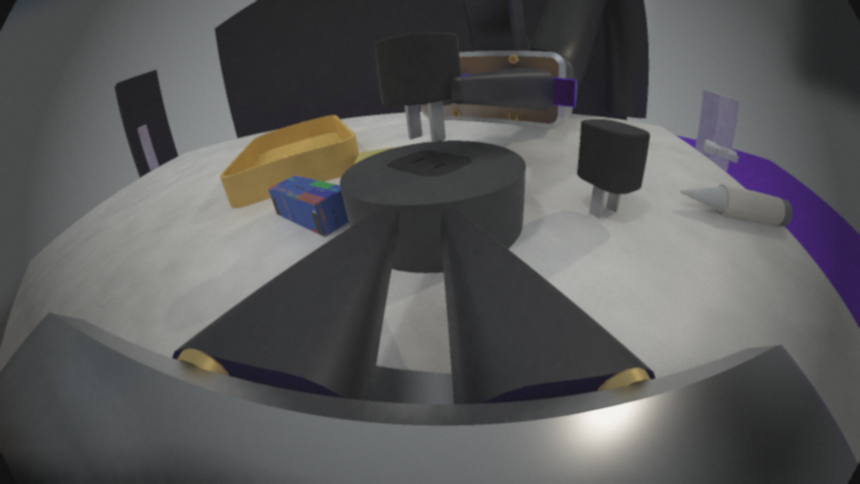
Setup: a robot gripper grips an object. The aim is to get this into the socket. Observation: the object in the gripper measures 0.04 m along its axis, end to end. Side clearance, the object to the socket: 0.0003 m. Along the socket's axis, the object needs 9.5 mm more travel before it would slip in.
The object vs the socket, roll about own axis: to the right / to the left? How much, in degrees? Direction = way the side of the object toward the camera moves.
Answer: 0°
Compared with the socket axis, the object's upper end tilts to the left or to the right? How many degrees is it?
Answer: 0°
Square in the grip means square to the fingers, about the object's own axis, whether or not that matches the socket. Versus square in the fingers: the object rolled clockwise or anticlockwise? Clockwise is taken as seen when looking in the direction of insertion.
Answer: clockwise
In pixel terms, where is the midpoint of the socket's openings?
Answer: (429, 162)
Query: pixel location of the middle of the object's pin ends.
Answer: (426, 139)
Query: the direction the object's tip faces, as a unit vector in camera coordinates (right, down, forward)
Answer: [0.09, 0.83, 0.54]
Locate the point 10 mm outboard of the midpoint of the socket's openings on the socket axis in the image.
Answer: (426, 138)
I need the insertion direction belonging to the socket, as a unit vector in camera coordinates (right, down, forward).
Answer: [0.10, 0.83, 0.54]
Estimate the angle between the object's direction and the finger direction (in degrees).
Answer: 94
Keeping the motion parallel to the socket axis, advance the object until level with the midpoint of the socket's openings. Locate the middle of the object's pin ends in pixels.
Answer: (429, 162)
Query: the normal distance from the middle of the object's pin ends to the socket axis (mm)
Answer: 0
